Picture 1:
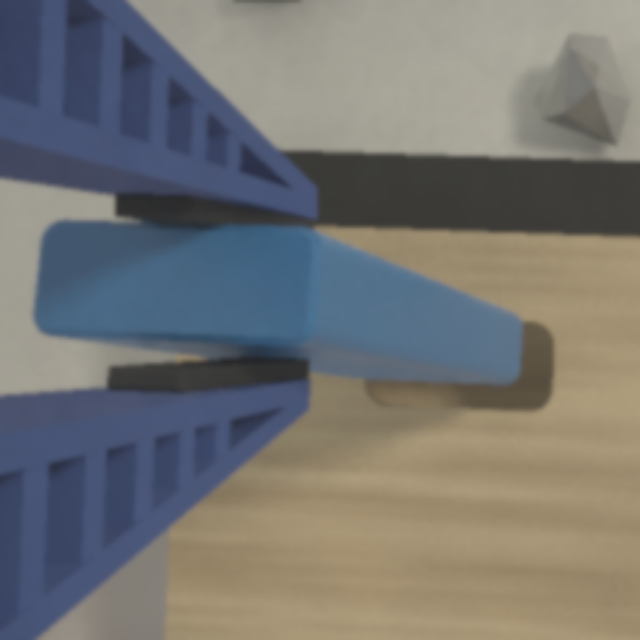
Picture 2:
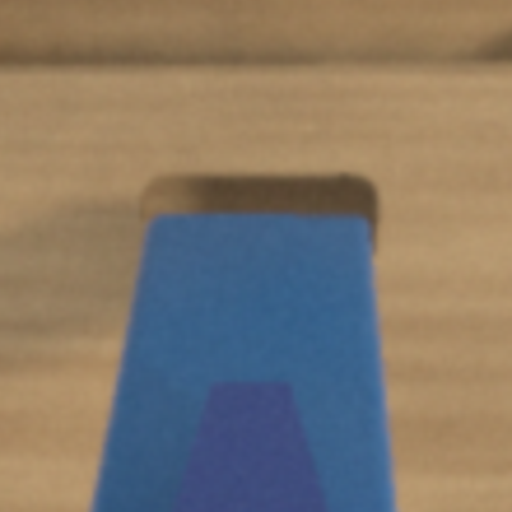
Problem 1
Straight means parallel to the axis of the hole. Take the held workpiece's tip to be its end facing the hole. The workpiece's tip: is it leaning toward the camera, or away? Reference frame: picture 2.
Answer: away
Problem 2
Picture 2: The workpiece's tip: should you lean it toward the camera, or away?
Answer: toward
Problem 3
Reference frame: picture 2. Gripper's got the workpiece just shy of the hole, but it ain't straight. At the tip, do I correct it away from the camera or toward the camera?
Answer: Toward
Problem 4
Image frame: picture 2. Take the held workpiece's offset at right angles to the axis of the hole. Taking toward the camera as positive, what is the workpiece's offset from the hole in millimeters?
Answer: 3.3 mm
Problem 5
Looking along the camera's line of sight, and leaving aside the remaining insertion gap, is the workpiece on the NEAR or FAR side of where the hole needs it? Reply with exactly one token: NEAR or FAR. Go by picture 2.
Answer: NEAR
